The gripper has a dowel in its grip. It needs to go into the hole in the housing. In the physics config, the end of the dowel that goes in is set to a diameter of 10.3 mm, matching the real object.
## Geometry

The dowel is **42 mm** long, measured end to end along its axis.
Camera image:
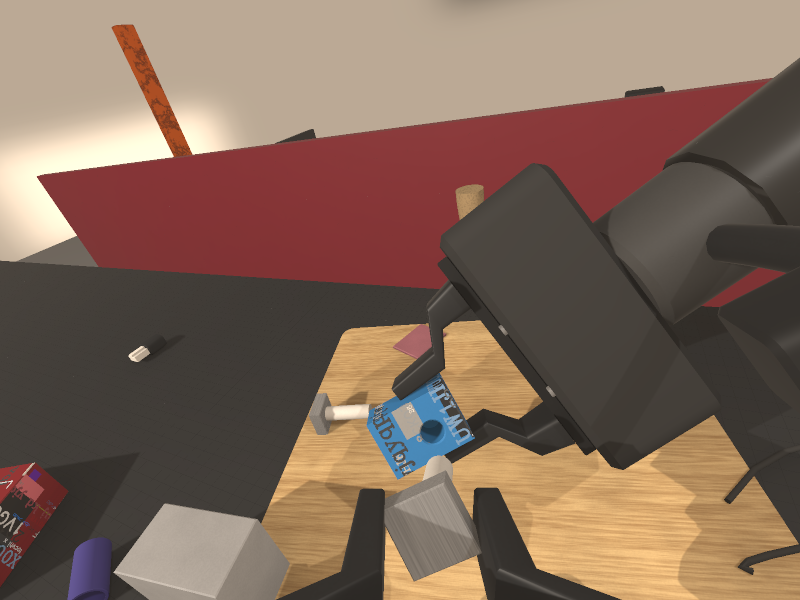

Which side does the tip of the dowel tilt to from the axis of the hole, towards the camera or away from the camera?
away
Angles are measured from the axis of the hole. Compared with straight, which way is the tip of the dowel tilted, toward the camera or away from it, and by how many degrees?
Away from the camera, 5.9°
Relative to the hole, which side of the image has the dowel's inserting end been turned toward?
Right
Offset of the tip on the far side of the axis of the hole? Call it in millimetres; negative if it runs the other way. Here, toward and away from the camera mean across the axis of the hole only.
2.7
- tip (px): (439, 469)
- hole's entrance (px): (432, 432)
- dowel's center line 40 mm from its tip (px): (429, 530)
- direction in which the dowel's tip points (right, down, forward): [0.17, -0.02, 0.98]
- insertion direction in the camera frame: [-0.01, -0.08, 1.00]
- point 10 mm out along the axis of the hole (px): (434, 441)
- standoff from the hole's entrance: 28.2 mm
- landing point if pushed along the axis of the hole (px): (432, 438)
